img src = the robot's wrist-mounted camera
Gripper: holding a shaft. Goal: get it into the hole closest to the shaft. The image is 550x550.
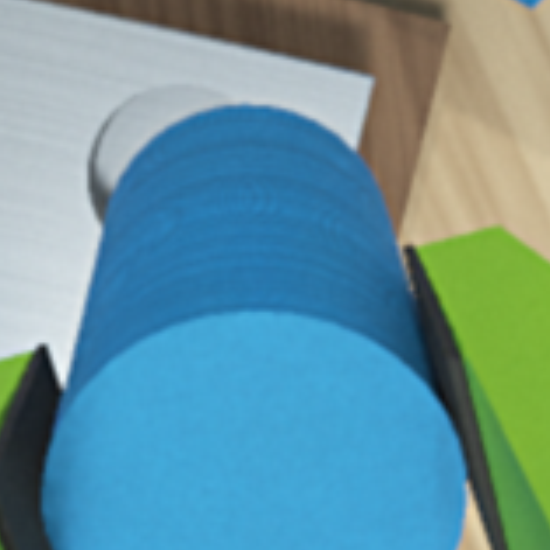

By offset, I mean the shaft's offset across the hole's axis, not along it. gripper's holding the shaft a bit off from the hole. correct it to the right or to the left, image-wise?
to the left

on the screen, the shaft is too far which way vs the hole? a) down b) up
b

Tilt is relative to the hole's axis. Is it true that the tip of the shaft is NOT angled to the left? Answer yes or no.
no

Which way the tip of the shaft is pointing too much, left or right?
It points too much to the left.

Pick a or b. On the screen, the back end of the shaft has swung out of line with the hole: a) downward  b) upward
a

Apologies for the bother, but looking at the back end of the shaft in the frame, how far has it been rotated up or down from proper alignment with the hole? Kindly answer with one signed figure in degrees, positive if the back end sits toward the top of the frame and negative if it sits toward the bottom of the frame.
-11.4°

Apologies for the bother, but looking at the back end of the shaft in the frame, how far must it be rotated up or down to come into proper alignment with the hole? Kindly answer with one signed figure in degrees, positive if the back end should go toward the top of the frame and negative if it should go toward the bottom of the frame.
+11.4°
